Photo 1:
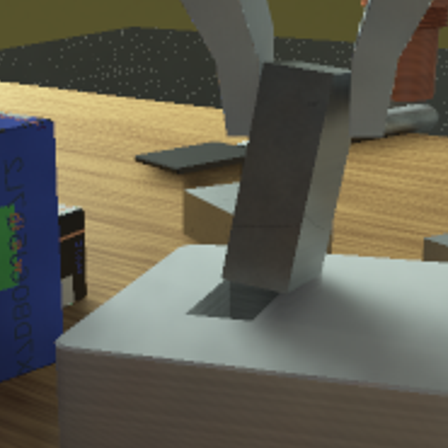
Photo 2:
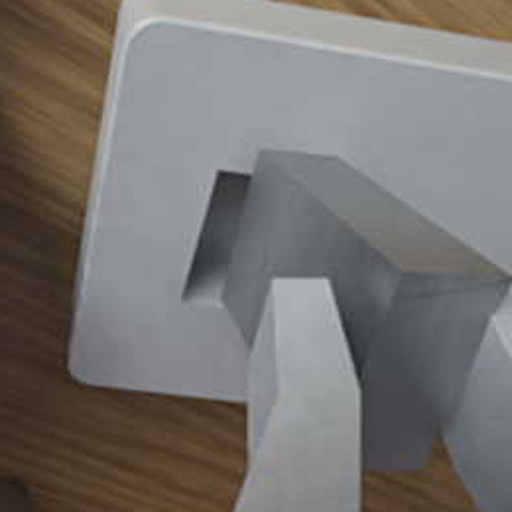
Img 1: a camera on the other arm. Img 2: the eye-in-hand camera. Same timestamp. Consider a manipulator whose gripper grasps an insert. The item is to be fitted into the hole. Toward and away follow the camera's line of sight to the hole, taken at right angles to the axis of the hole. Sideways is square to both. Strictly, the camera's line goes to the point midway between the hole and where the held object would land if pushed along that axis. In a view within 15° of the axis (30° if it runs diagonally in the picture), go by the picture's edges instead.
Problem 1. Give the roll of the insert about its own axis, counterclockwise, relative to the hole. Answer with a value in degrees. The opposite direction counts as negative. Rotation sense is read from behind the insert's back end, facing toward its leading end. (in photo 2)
0

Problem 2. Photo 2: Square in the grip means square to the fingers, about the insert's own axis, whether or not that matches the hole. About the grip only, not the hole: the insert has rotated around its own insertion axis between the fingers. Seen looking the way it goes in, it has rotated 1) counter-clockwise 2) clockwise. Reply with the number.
2

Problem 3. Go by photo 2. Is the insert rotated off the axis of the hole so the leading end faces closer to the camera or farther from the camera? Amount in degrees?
3° farther

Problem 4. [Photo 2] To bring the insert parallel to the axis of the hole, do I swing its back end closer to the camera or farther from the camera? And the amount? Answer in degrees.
3° farther

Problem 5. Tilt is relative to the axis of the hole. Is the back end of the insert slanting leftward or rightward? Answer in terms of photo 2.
It slants rightward.

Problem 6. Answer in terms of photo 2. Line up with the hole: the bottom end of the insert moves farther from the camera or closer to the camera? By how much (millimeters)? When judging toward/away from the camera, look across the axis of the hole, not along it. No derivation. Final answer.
2.4 mm farther
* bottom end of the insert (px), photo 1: [272, 276]
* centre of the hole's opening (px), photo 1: [240, 296]
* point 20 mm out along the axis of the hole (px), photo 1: [242, 204]
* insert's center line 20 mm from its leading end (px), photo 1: [292, 183]
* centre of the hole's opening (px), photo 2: [235, 245]
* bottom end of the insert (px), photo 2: [276, 231]
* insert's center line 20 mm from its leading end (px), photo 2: [325, 285]
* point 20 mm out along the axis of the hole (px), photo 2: [254, 313]
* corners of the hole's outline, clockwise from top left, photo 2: [218, 169], [298, 181], [250, 310], [180, 301]
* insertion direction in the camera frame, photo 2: [0.00, -0.59, 0.81]
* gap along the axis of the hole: 3.2 mm
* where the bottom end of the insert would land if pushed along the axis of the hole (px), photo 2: [272, 221]
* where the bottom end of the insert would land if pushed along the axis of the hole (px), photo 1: [272, 290]

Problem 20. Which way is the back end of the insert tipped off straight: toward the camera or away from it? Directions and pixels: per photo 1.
The back end is tipped away from the camera.

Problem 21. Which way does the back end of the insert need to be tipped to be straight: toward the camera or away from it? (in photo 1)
The back end needs to be tipped toward the camera.
